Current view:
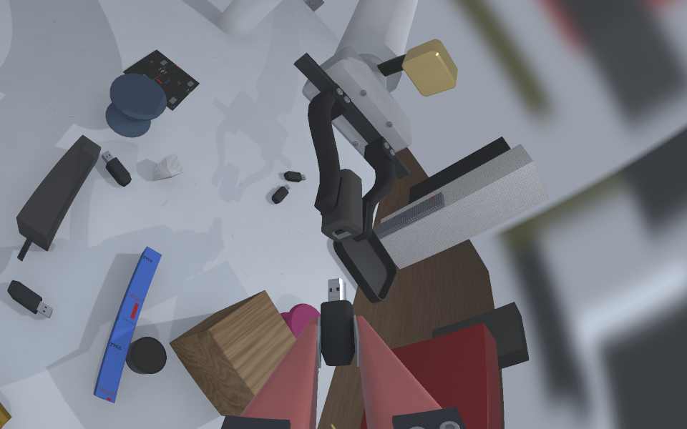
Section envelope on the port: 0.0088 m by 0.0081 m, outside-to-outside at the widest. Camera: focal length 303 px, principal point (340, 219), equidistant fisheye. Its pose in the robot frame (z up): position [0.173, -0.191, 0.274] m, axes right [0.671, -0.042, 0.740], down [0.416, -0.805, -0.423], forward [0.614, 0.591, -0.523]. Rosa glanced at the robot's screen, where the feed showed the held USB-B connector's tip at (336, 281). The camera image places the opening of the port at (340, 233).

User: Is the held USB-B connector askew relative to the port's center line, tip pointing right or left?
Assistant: Left

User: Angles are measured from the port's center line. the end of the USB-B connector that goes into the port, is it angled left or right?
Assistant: left

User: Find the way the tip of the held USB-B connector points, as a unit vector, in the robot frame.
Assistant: [-0.03, 1.00, 0.04]

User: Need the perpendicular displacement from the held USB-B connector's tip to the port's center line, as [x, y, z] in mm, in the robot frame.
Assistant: [1.3, -0.1, 1.0]

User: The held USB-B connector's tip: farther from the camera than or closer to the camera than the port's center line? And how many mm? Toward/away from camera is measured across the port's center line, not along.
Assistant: Closer, 0.2 mm

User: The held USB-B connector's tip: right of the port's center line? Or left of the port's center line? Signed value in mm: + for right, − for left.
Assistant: -1.6

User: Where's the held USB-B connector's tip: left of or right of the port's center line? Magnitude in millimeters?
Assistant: Left, 1.6 mm

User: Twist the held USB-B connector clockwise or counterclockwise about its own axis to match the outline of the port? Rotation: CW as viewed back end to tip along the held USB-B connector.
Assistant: Counterclockwise

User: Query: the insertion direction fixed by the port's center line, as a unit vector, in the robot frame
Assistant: [0.00, 1.00, 0.09]

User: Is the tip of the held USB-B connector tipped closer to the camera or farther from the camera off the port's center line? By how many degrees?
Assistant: Farther, 1 deg

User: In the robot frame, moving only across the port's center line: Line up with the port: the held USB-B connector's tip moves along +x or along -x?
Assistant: +x
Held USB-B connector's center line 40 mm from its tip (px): (338, 362)
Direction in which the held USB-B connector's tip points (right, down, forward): [-0.03, -0.83, 0.56]
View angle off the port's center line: 60 deg
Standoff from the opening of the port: 27.3 mm
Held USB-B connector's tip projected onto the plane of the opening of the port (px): (337, 233)
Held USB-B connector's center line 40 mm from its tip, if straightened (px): (333, 362)
